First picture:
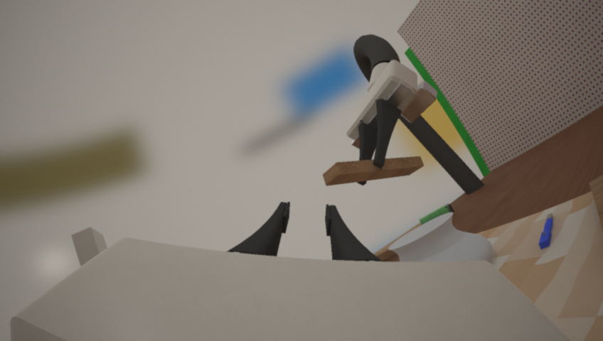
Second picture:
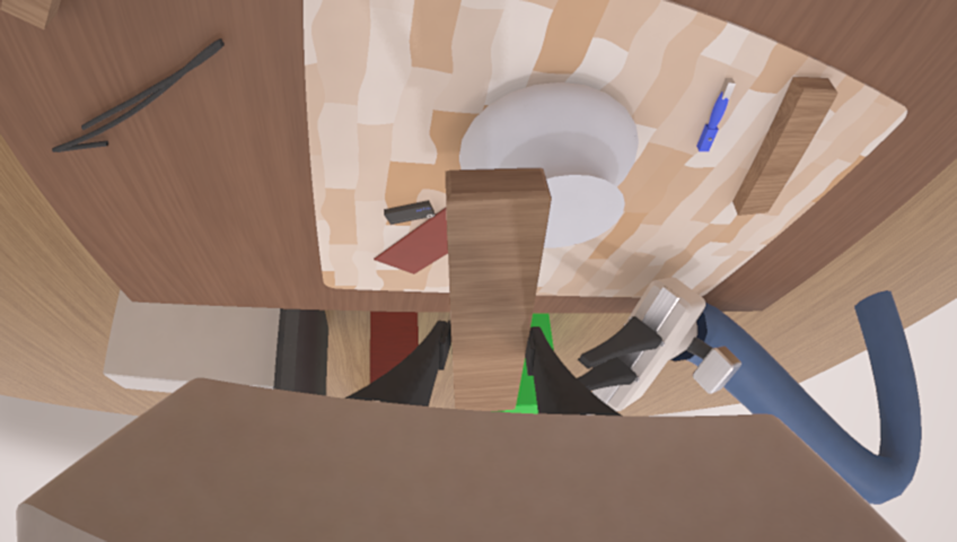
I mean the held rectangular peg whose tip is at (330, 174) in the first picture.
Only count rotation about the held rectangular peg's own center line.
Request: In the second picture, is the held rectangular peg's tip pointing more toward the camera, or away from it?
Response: Away
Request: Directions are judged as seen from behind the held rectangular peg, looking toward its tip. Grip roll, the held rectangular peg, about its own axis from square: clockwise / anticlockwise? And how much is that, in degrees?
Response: 8.2 degrees anticlockwise
